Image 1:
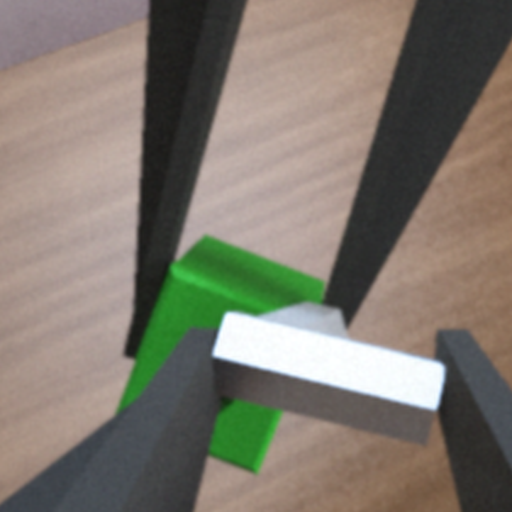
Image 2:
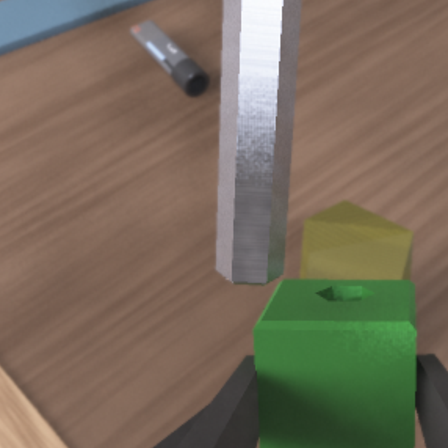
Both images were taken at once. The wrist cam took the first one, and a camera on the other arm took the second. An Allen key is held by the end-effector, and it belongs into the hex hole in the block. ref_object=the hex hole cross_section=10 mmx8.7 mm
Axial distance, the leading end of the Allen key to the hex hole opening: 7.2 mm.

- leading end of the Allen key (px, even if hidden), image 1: [317, 333]
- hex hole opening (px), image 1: [203, 390]
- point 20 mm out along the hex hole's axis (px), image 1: [186, 424]
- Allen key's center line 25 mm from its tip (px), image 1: [296, 345]
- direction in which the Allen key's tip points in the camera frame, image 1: [0.11, -0.03, 0.99]
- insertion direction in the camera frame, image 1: [0.04, -0.16, 0.99]
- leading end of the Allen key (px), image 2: [249, 275]
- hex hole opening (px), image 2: [345, 293]
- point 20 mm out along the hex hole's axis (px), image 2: [343, 170]
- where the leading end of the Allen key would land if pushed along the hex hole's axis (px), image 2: [252, 322]
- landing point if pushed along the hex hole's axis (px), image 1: [318, 324]
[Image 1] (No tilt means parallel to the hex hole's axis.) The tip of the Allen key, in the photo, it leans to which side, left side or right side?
right
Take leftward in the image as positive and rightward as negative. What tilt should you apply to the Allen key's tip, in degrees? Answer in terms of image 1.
4°
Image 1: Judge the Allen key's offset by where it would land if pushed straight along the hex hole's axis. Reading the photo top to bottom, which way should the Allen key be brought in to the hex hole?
Toward the bottom
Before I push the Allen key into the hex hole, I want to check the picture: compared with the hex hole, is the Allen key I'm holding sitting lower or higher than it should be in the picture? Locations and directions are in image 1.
higher
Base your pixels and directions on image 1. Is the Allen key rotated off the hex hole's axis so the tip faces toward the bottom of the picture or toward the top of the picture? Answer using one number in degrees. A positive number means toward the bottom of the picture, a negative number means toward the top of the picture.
7
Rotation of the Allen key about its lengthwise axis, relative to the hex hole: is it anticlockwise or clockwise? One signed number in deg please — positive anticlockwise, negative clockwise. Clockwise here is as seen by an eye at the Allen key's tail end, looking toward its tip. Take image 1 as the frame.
9
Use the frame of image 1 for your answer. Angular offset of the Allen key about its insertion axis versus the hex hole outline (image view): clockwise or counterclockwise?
counterclockwise
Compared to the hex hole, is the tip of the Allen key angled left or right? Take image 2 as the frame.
Left.
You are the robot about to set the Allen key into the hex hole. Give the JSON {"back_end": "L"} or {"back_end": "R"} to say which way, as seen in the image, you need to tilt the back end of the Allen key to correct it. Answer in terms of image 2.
{"back_end": "L"}
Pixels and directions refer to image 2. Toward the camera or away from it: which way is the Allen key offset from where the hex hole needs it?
Toward
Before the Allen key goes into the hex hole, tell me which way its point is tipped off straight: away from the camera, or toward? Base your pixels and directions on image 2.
Away
